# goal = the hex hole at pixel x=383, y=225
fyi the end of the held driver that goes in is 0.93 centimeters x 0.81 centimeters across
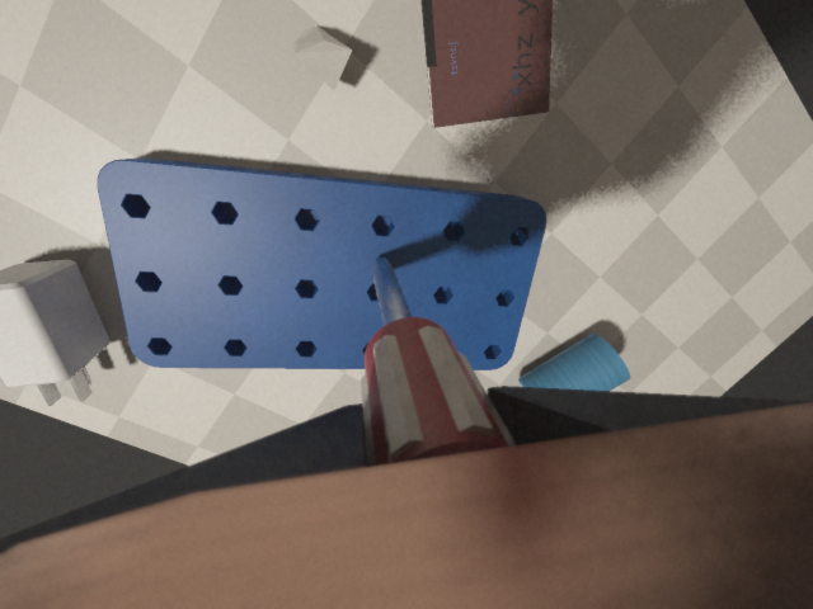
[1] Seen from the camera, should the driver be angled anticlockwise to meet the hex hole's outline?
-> No

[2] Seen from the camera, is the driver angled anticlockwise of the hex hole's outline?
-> Yes

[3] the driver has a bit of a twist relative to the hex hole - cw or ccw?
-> ccw

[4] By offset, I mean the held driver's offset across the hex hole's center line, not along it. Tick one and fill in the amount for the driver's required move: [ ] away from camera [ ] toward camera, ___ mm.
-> Toward camera, 15.8 mm

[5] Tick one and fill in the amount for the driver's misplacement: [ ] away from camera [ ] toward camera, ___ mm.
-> Away from camera, 15.8 mm

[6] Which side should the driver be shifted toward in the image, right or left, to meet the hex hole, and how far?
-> Right, 7.0 mm

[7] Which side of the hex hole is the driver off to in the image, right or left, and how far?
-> Left, 7.0 mm
